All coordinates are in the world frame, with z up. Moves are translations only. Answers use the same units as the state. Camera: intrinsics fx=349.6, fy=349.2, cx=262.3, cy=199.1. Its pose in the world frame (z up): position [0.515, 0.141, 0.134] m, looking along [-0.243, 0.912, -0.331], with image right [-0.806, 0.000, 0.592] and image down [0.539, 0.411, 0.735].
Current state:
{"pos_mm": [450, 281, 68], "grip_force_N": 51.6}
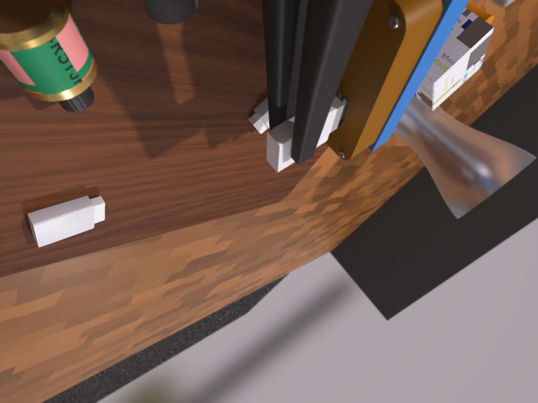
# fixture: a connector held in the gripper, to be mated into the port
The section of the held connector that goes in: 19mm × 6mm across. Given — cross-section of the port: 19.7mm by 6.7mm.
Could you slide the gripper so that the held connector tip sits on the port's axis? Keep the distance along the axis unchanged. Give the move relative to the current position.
[0, 0, 0]
